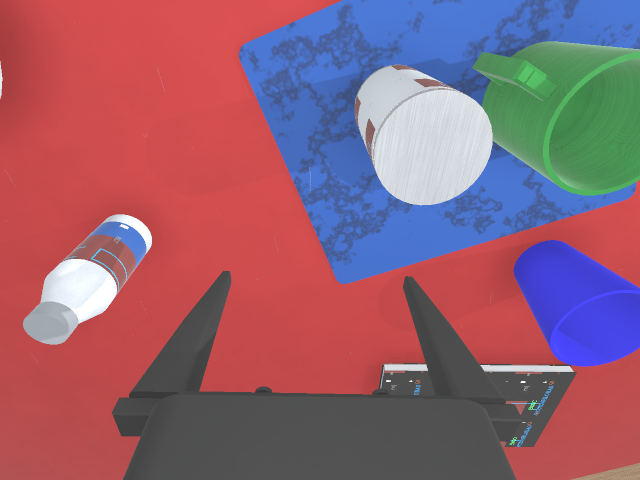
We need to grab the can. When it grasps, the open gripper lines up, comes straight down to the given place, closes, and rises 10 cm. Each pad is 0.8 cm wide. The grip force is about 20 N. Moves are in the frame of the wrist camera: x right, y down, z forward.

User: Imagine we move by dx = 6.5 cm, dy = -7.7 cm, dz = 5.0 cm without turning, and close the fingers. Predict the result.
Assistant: It's held firmly, and lifts cleanly.
